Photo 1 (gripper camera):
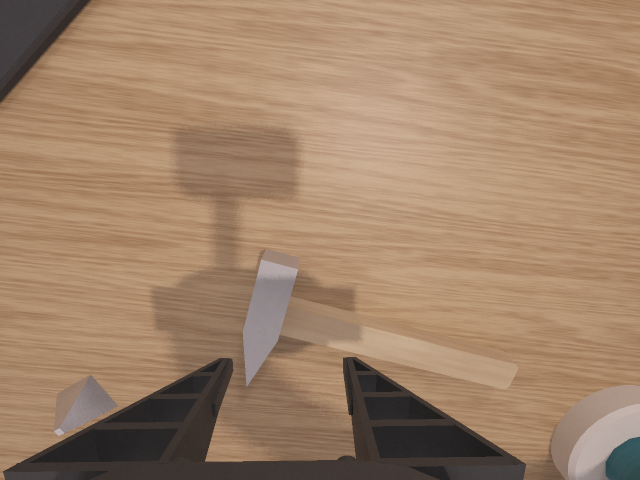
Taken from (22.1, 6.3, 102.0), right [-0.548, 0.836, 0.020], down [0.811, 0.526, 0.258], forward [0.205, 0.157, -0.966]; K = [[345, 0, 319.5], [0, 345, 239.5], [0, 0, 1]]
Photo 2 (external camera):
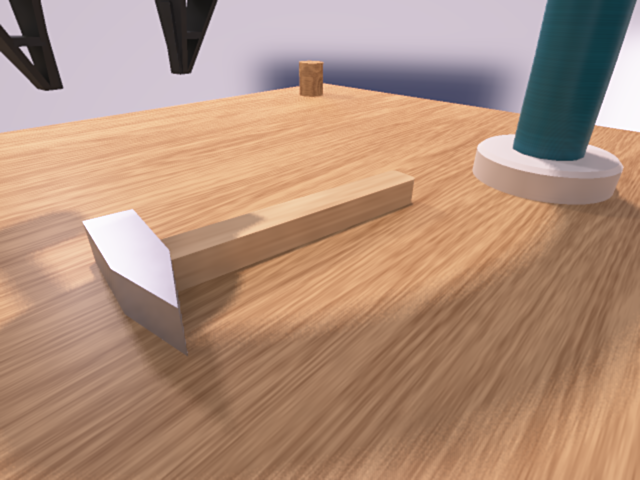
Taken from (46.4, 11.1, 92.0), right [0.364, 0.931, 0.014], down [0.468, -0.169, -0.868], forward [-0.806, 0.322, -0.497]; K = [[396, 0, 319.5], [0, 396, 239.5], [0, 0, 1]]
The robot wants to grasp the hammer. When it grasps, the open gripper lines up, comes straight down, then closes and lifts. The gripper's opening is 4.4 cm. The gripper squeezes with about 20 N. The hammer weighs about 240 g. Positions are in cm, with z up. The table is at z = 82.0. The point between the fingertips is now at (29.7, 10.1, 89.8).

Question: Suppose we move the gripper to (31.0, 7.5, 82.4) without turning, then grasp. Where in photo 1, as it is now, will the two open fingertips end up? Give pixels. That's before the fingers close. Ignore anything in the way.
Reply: (212, 286) and (285, 286)

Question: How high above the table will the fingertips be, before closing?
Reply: 0.4 cm

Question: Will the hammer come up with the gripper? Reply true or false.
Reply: false

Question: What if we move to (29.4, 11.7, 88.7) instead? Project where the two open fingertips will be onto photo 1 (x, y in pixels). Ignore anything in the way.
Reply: (275, 362) and (375, 361)

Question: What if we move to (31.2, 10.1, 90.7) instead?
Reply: (208, 406) and (323, 405)

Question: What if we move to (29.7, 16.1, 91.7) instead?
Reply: (362, 470) and (479, 469)

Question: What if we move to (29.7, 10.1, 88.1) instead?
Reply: (243, 341) and (341, 340)

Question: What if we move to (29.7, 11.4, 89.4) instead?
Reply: (262, 373) and (368, 372)

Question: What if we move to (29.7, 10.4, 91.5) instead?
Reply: (230, 397) and (354, 395)

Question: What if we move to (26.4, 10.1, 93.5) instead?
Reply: (261, 358) and (419, 356)
